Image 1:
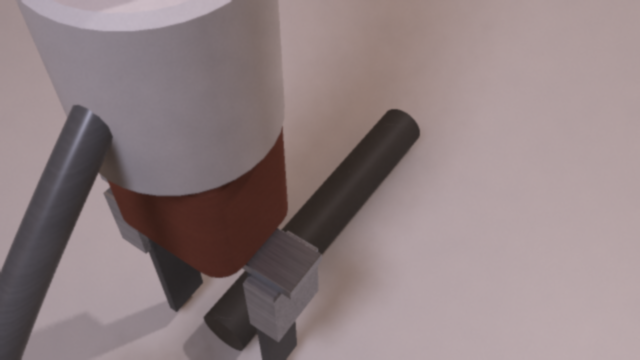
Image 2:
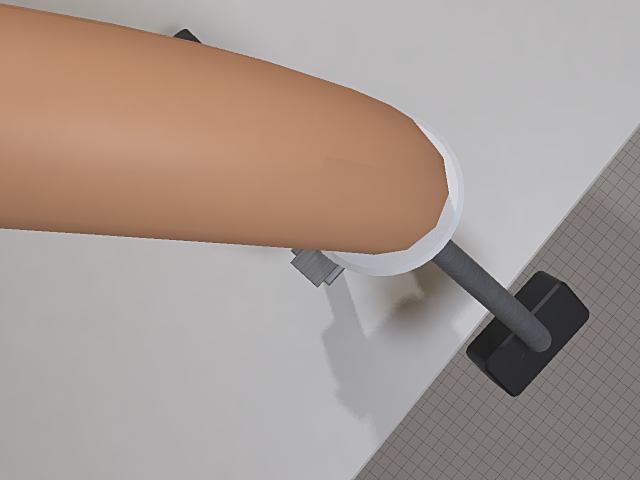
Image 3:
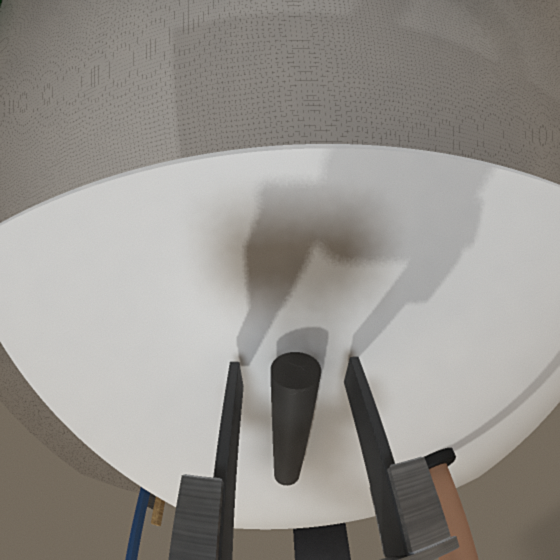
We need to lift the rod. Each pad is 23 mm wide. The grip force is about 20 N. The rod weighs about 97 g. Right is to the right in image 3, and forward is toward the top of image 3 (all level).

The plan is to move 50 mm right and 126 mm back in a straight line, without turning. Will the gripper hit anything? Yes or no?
Yes
